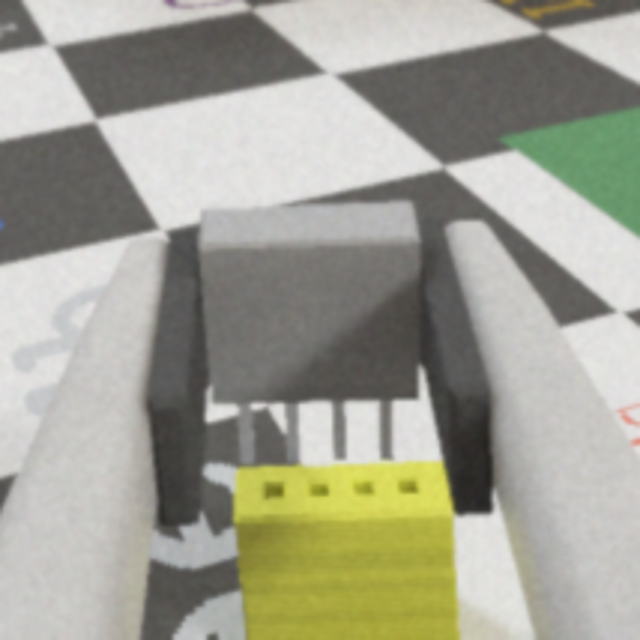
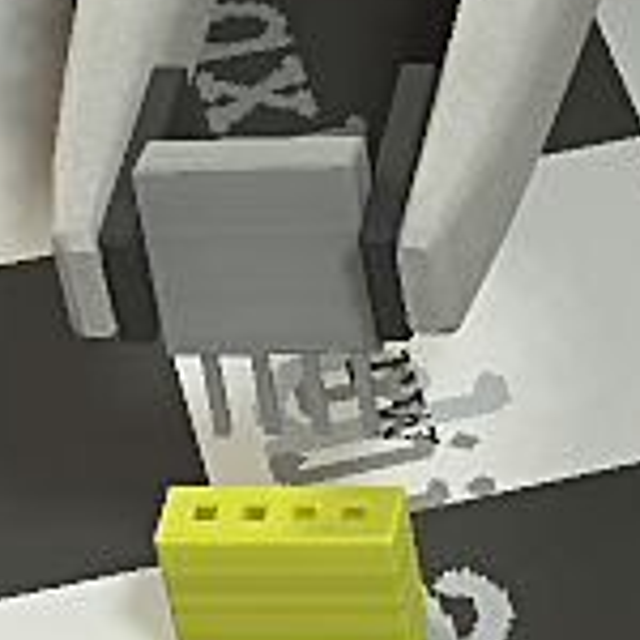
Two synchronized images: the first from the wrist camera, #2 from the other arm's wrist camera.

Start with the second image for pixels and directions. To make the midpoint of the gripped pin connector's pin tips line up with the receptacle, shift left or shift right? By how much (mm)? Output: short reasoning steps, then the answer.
Bottom at (298, 431), receptacle at (279, 510)
Gap along the axis ≈ 5.0 mm
Pushed straight in, it lands at (309, 486)
Its miss has a component of 33.6 px right
Scale that way ≈ 14.34 px/mm
Offset = 33.6 / 14.34 = 2.3 mm
Answer: Left, 2.3 mm
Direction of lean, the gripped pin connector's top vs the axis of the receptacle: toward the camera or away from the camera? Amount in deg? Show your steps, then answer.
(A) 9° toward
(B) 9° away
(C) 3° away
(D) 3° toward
Bottom at (298, 431)
20 mm back along its center line: (252, 173)
If it were straight, that would be at (251, 197)
The difference has a component of 27.0 px away from the camera
At about 8.42 px/mm, that's 27.0 / 8.42 = 3.2 mm
Its top leans asin(3.2 / 20) = 9° that way, so its bottom points toward the camera
Answer: B
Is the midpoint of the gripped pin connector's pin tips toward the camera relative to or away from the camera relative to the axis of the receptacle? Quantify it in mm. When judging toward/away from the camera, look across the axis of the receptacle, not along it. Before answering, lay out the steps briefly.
The second image: bottom at (298, 431), receptacle at (279, 510)
The first image: bottom at (316, 456), receptacle at (340, 487)
Let g be the gap along the axis, d the offset away from the second image's camera, and s the offset to the right in the second image
s ≈ 2.3 mm
In the second image it looks 5.2 mm out along the axis: 0.79 g + 0.62 d = 5.2
In the first image it looks 2.2 mm out along the axis: 0.79 g - 0.59 d - 0.18 s = 2.2
Solving: g = 4.9 mm, d = 2.1 mm
Answer: Away, 2.1 mm
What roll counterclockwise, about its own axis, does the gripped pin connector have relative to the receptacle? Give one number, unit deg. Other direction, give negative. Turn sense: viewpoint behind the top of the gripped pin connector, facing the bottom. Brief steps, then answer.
Across its bottom, its midline runs from (216, 433) to (379, 429)
Matched to the receptacle, that would run from (216, 433) to (379, 429)
So it's rolled about 0°
Answer: 0
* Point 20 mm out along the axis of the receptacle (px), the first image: (324, 258)
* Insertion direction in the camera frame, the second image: [0.01, 0.72, 0.69]
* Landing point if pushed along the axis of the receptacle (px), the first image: (321, 511)
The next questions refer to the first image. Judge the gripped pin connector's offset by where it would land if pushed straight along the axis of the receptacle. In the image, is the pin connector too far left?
Yes
